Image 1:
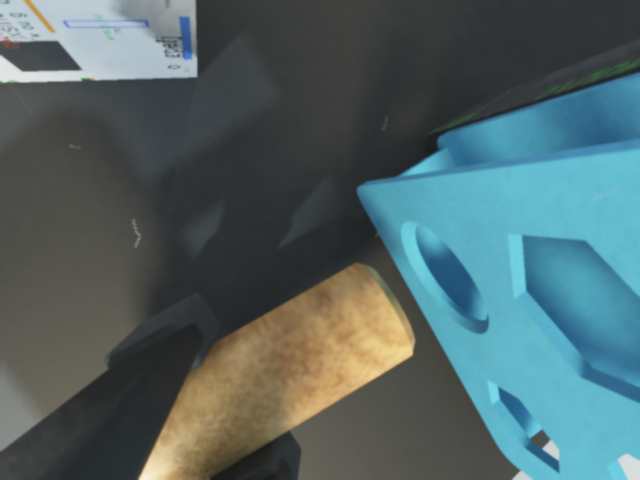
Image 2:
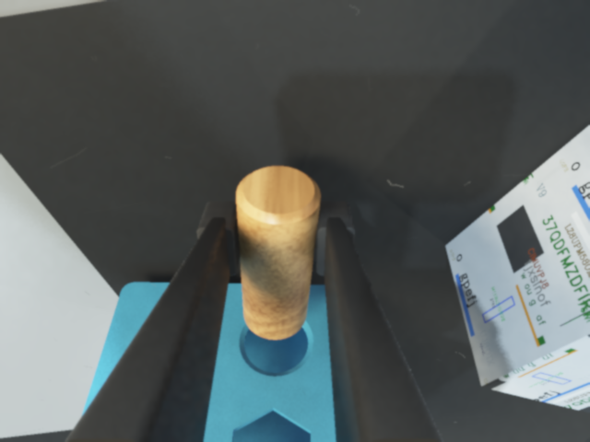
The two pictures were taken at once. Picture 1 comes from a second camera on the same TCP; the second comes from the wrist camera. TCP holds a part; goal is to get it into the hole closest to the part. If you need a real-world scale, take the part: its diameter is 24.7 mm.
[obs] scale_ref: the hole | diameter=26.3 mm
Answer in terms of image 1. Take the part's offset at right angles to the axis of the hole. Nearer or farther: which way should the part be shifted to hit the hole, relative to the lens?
Nearer
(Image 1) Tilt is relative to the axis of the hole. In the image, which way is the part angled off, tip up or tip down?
Tip down
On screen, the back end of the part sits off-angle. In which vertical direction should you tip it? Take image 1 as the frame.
Down
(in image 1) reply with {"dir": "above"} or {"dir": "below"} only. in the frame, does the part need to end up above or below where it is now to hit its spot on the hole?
{"dir": "below"}
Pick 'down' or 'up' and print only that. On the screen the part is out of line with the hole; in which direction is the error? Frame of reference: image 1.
up
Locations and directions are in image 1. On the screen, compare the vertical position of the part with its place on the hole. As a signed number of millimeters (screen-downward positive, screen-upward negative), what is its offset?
-1.6 mm
